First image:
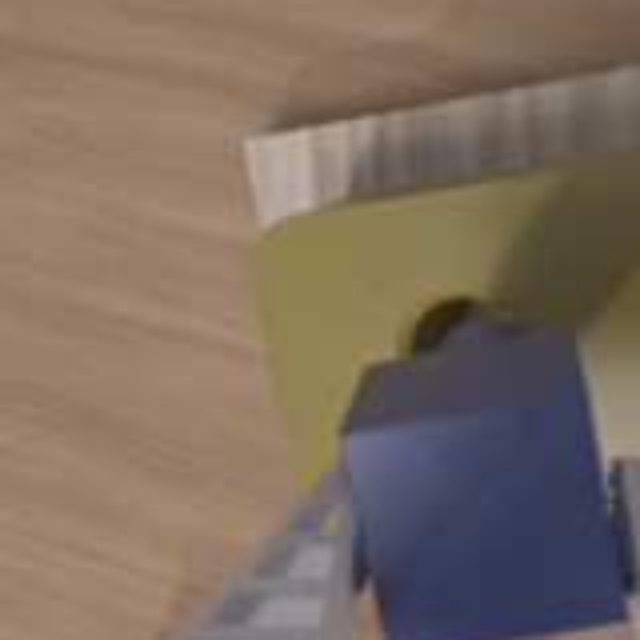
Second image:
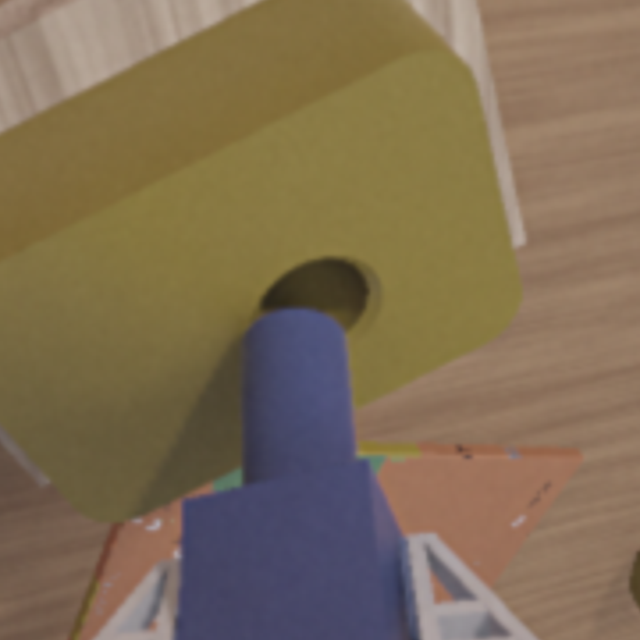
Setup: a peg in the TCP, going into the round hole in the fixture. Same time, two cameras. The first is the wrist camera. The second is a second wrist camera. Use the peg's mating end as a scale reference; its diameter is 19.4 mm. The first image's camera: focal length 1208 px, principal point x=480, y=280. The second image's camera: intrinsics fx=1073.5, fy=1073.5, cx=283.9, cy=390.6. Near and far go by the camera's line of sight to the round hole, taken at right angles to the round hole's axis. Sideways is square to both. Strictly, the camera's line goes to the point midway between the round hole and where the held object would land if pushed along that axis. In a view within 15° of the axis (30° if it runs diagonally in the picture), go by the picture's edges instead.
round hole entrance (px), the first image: x=463, y=359
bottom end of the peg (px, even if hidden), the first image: x=489, y=369
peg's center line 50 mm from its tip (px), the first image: x=487, y=463
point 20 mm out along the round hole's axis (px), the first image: x=423, y=390
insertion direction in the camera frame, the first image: [0.31, -0.19, 0.93]
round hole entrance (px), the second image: x=317, y=313
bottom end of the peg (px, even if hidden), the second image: x=293, y=339
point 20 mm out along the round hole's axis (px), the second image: x=357, y=384
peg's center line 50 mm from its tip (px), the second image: x=305, y=575
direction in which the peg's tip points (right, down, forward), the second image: [-0.03, -0.75, 0.66]
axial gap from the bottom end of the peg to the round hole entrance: 4.3 mm
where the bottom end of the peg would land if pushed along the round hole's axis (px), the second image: x=285, y=324
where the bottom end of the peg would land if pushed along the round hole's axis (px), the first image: x=496, y=363

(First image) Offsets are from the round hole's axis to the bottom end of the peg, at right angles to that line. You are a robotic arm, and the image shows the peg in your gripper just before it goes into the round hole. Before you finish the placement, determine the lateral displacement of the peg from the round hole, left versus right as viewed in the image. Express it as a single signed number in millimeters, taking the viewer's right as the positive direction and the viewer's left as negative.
+6.4 mm

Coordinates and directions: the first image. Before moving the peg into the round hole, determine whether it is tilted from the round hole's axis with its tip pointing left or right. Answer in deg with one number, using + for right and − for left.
-18

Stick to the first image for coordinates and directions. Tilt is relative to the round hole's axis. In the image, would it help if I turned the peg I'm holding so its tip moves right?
Yes
